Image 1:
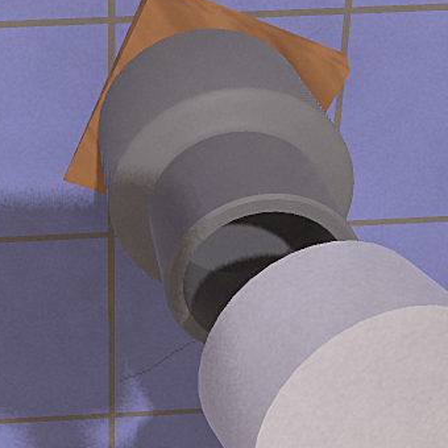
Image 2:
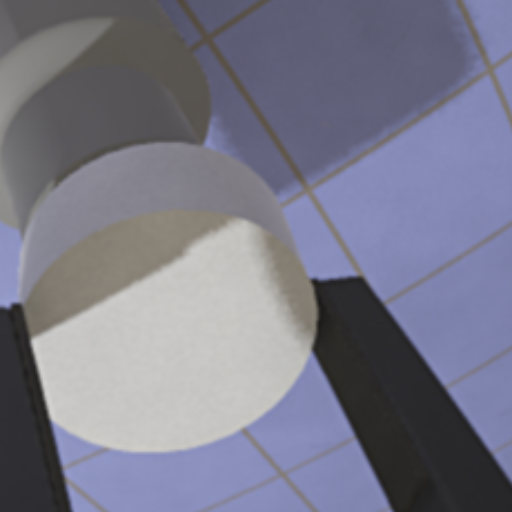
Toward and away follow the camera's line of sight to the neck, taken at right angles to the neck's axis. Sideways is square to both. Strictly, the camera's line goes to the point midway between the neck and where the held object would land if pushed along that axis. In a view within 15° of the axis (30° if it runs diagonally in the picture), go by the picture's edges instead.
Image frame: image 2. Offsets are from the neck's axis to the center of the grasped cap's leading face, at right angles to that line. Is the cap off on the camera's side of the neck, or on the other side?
the camera's side
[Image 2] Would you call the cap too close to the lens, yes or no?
Yes
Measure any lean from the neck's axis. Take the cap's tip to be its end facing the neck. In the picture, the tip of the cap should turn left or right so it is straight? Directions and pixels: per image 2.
left
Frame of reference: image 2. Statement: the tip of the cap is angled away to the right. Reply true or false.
true
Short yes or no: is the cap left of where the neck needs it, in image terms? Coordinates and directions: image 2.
No
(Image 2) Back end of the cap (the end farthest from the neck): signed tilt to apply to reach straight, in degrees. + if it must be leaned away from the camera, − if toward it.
11.8°
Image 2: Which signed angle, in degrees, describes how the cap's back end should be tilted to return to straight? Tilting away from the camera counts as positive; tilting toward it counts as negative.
+11.8°
